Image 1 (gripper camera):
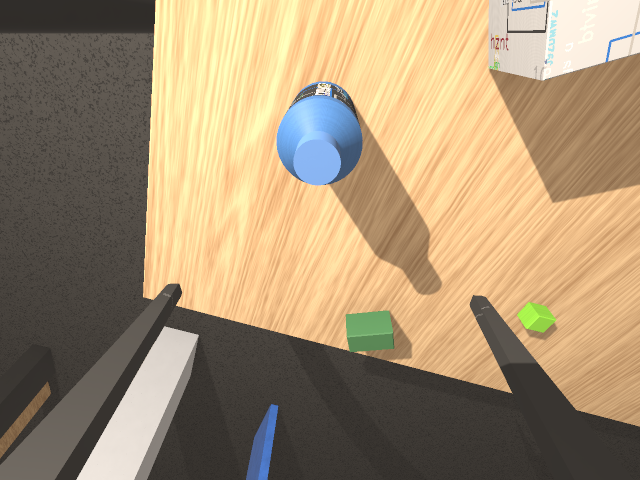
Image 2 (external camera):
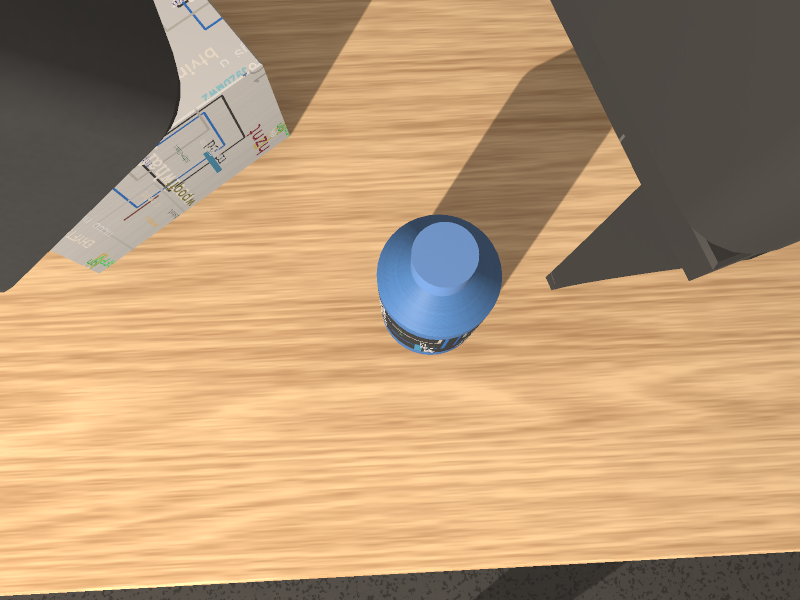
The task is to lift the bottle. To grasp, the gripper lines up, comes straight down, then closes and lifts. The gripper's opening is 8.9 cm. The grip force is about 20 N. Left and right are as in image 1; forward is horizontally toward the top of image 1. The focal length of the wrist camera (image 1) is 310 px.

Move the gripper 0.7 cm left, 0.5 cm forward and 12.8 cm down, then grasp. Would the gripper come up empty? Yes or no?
No

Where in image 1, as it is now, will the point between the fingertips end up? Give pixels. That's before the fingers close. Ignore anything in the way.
[318, 148]

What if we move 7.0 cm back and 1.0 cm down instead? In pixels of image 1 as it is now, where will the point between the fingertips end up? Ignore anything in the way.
[323, 389]

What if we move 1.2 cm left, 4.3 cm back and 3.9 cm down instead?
[300, 303]

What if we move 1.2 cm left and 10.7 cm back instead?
[299, 451]
